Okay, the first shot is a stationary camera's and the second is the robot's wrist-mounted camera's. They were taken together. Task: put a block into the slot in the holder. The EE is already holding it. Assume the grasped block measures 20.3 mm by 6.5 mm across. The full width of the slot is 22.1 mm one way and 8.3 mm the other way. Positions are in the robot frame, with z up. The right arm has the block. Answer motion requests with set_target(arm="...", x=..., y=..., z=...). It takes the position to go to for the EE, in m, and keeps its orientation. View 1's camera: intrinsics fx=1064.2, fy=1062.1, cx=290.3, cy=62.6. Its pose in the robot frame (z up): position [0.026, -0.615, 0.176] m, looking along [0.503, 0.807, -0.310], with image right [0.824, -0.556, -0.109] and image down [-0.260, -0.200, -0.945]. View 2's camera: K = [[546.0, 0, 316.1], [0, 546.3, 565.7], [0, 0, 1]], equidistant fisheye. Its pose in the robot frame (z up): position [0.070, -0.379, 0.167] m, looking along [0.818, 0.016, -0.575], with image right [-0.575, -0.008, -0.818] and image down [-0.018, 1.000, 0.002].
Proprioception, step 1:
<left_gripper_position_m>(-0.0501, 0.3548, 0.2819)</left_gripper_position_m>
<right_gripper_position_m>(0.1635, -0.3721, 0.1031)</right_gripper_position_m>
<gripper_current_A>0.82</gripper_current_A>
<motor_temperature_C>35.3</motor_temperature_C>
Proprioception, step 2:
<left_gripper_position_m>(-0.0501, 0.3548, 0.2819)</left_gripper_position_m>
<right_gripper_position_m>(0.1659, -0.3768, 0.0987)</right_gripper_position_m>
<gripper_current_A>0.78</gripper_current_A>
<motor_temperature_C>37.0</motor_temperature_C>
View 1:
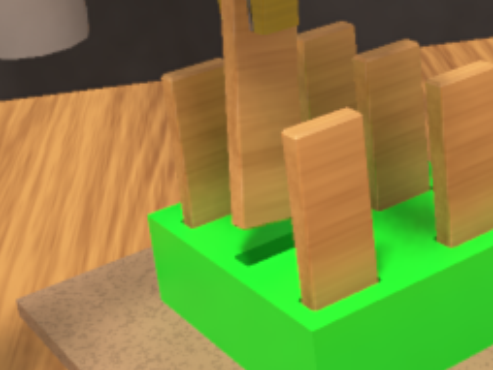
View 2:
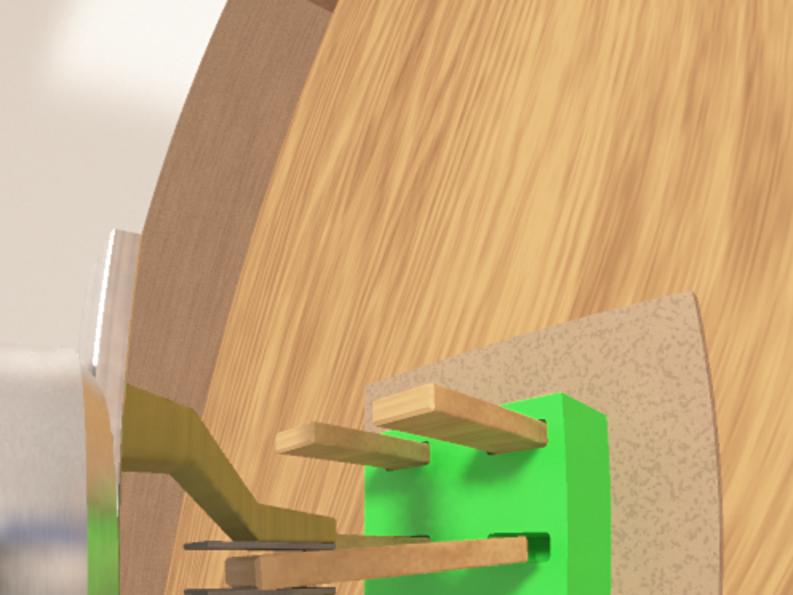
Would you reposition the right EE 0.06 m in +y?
set_target(arm="right", x=0.1659, y=-0.3168, z=0.0987)
